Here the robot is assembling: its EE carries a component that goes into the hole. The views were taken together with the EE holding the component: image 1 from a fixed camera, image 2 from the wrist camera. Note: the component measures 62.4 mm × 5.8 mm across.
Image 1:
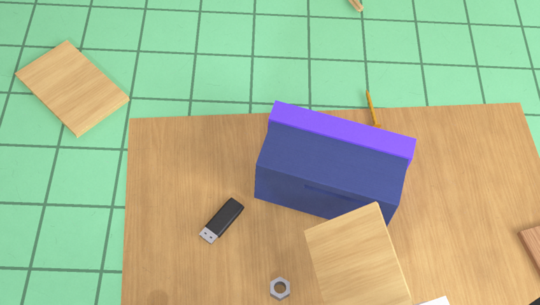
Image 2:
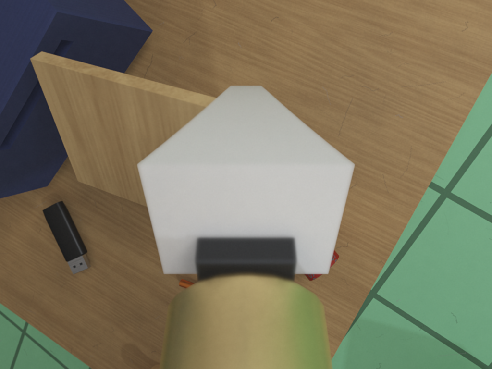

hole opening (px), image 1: [341, 197]
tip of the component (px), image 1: [340, 217]
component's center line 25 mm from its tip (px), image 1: [349, 246]
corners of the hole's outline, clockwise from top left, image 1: [304, 184], [381, 206], [379, 209], [303, 187]
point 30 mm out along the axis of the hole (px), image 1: [333, 230]
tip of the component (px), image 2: [61, 123]
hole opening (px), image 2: [33, 99]
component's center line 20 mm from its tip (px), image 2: [100, 136]
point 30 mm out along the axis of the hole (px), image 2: [77, 149]
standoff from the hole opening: 17.5 mm
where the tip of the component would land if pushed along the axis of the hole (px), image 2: [35, 94]
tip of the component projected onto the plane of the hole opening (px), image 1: [345, 197]
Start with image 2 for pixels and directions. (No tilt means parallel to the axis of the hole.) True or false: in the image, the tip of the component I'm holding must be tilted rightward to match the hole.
True
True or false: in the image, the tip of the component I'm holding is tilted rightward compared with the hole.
False
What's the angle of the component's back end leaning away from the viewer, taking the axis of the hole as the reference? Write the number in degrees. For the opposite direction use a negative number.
-19
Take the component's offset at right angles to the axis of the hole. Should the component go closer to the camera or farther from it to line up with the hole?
Farther
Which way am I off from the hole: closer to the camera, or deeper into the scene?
Closer to the camera.
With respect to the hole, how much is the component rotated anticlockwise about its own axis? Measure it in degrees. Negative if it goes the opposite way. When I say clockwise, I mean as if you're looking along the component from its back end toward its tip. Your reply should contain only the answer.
30
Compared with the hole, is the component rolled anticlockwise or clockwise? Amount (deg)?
anticlockwise, 30°
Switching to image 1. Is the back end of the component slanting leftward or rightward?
It slants rightward.
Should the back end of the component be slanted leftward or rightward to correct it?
It should be slanted leftward.
